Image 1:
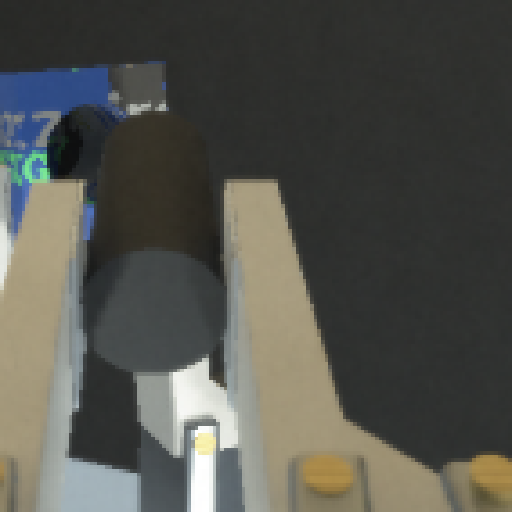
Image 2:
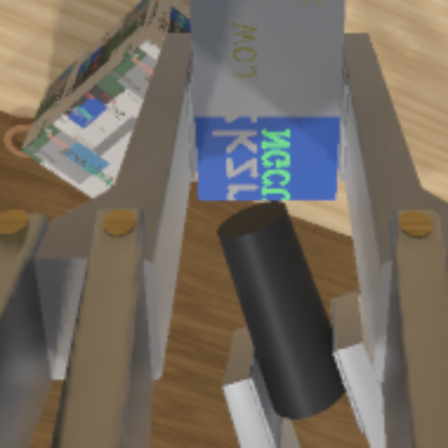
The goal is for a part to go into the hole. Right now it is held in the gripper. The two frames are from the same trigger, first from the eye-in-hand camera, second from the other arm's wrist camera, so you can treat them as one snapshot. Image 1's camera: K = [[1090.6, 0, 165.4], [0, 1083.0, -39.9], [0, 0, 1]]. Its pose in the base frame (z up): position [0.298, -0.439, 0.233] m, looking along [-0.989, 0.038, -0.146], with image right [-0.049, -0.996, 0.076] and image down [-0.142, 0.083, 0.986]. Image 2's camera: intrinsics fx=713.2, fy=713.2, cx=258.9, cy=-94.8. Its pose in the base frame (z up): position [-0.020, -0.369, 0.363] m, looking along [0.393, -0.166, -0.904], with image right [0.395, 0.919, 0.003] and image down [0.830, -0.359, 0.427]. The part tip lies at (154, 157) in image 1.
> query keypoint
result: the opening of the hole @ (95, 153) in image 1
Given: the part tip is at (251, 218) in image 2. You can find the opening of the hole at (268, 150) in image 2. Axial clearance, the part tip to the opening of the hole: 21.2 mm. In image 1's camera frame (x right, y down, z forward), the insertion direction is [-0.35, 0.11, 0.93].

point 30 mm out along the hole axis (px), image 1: (149, 163)
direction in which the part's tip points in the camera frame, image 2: [-0.34, -0.94, 0.06]
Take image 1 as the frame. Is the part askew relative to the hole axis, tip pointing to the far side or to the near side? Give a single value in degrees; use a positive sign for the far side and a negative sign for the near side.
15
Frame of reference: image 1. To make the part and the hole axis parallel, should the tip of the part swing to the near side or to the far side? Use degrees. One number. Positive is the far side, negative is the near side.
-15
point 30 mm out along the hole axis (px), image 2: (268, 246)
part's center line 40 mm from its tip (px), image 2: (307, 379)
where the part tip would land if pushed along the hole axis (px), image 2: (250, 149)
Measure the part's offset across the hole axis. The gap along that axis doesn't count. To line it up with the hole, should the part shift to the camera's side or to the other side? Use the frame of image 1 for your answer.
the camera's side
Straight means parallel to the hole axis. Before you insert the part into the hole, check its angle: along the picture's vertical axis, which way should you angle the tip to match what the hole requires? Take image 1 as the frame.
Down
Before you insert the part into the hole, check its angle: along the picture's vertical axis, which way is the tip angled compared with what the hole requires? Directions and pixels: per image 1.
Up
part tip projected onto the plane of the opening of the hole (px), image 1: (116, 151)
